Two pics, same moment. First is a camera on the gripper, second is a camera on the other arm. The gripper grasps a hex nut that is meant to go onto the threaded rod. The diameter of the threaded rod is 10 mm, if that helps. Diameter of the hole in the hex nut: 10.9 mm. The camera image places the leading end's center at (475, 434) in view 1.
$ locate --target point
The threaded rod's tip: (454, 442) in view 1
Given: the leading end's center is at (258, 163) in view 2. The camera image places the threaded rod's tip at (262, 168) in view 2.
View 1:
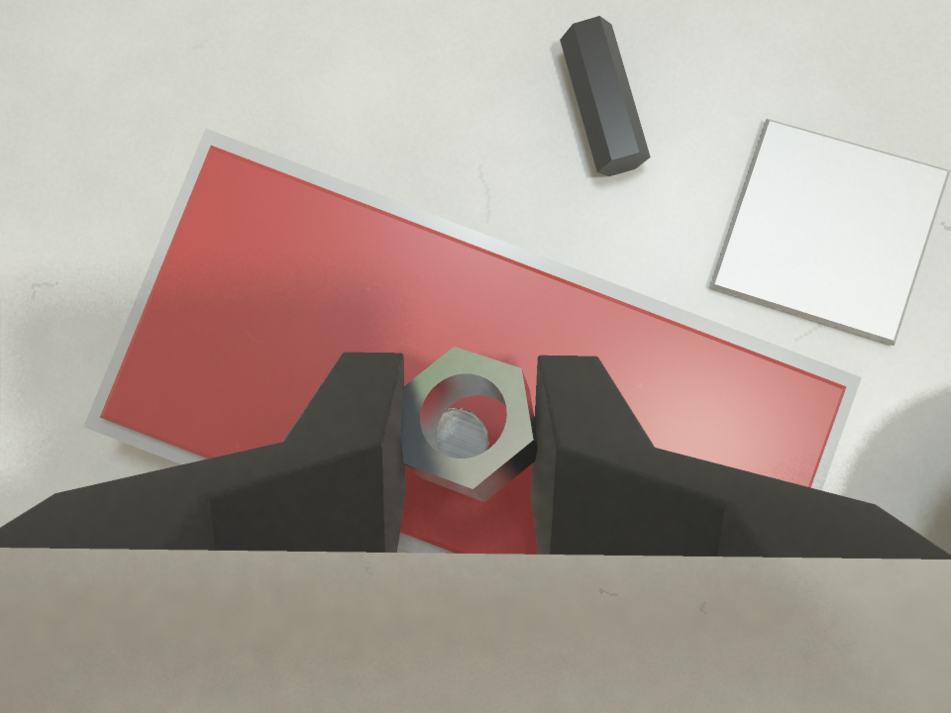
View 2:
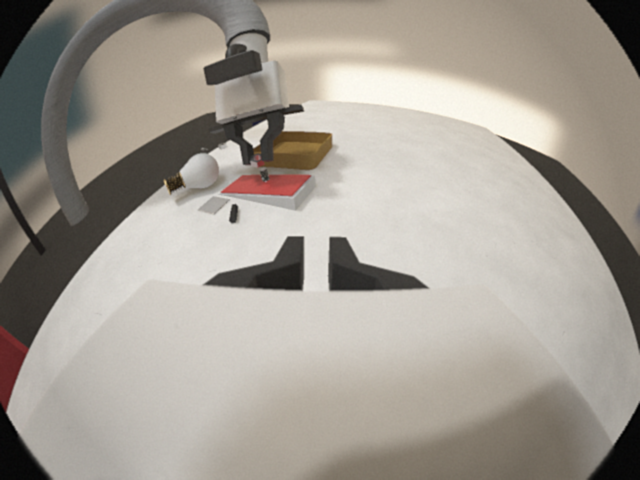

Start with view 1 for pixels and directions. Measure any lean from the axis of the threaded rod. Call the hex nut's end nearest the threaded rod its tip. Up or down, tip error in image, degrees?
Down 17°
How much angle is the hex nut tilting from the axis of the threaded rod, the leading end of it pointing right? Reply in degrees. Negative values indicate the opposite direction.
11
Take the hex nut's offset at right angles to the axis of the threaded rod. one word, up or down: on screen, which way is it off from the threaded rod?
up
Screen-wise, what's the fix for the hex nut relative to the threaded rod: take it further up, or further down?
Take it further down on the screen.
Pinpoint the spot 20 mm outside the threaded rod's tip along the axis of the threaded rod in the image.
(451, 449)
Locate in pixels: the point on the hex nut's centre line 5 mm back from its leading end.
(468, 423)
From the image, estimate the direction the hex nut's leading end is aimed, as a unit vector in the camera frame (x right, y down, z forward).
[0.18, 0.35, 0.92]
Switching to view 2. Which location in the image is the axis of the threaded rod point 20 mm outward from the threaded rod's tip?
(258, 154)
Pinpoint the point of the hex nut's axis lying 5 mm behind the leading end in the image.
(257, 160)
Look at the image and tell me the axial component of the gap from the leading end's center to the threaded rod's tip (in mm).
9.1 mm
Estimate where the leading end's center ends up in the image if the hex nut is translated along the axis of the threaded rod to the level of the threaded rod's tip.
(260, 169)
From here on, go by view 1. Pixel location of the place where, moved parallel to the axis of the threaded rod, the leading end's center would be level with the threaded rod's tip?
(475, 432)
